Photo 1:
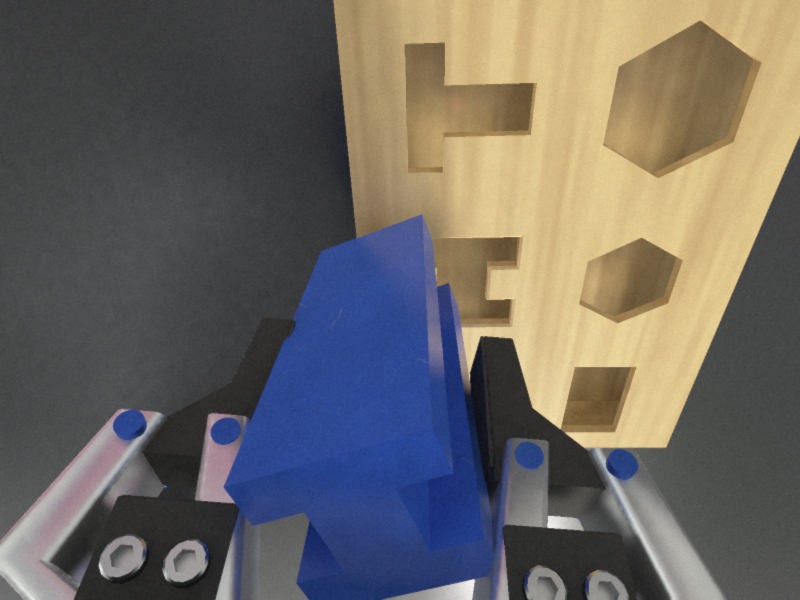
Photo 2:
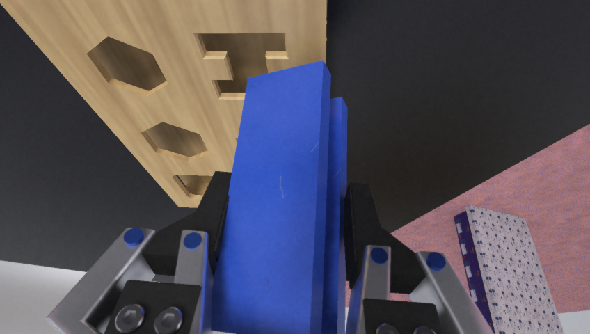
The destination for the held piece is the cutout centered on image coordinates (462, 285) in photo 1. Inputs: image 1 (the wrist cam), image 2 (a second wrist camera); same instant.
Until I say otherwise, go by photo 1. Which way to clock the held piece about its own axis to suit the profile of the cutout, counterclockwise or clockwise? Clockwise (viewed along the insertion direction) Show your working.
Across its tip, its midline runs from x=343, y=295 to x=440, y=262
Matched to the cutout, that would run from x=339, y=280 to x=443, y=278
So it's rolled about 20° counterclockwise
So: clockwise

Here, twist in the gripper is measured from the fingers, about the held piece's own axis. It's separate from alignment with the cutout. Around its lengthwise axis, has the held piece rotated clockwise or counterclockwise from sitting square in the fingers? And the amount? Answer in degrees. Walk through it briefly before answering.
Across its tip, its midline runs from x=343, y=295 to x=440, y=262
Square in the fingers, that would run from x=338, y=274 to x=443, y=283
So it's rolled about 26° counterclockwise
So: 26° counterclockwise

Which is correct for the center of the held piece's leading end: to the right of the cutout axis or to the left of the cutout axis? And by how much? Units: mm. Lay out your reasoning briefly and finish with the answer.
Tip at x=391, y=279, cutout at x=462, y=285
Gap along the axis ≈ 5.8 mm
Pushed straight in, it lands at x=392, y=267
Its miss has a component of 69.5 px left
Scale that way ≈ 3.54 px/mm
Offset = 69.5 / 3.54 = 19.6 mm
So: 19.6 mm left

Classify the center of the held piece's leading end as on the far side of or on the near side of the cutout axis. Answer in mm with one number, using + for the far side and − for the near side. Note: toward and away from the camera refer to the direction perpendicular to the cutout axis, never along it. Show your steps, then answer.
Photo 1: tip at x=391, y=279, cutout at x=462, y=285
Photo 2: tip at x=300, y=93, cutout at x=248, y=70
Let g be the gap along the axis, d the offset away from photo 1's camera, and s the offset to the right in photo 1
s ≈ -19.6 mm
In photo 1 it looks -3.8 mm out along the axis: 0.58 g + 0.81 d + 0.09 s = -3.8
In photo 2 it looks 3.1 mm out along the axis: 0.68 g - 0.68 d + 0.27 s = 3.1
Solving: g = 5.7 mm, d = -6.6 mm
So: -6.6

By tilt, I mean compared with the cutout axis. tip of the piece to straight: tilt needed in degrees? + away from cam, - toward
-9°
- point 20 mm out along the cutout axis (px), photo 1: x=467, y=329
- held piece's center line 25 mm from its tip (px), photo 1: x=387, y=326
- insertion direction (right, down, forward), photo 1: [0.03, -0.60, 0.80]
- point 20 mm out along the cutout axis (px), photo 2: x=238, y=110
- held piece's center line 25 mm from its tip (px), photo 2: x=295, y=153
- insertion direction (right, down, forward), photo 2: [0.07, -0.84, 0.54]
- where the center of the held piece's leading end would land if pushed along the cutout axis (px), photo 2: x=301, y=82
